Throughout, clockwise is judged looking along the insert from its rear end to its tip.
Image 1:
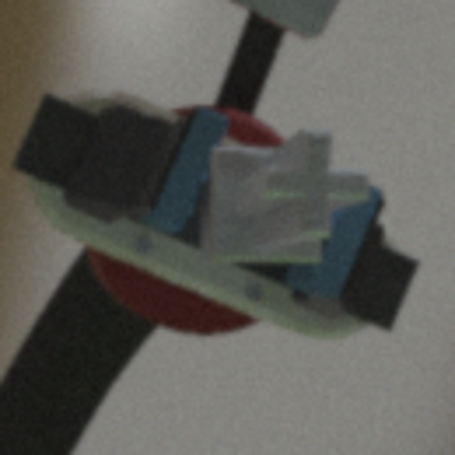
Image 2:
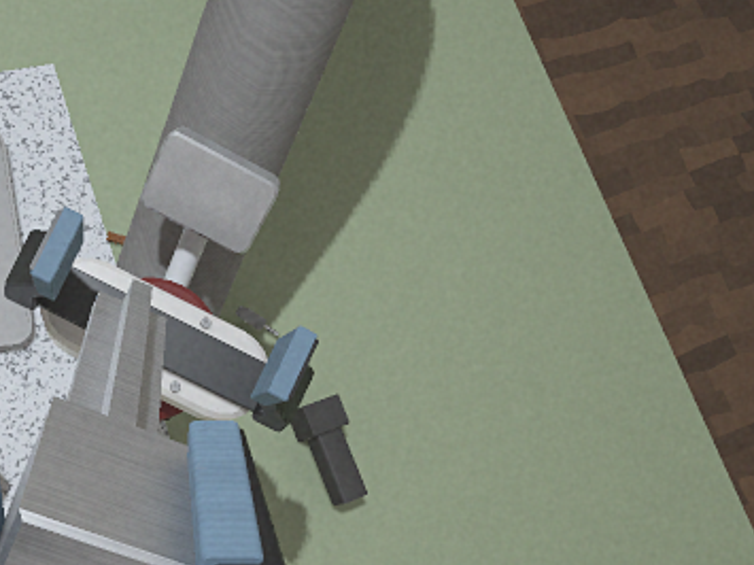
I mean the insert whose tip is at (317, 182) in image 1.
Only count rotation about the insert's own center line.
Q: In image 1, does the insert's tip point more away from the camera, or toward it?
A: Toward
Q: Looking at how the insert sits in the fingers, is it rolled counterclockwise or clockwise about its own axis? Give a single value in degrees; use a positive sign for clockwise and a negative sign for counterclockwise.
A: +22
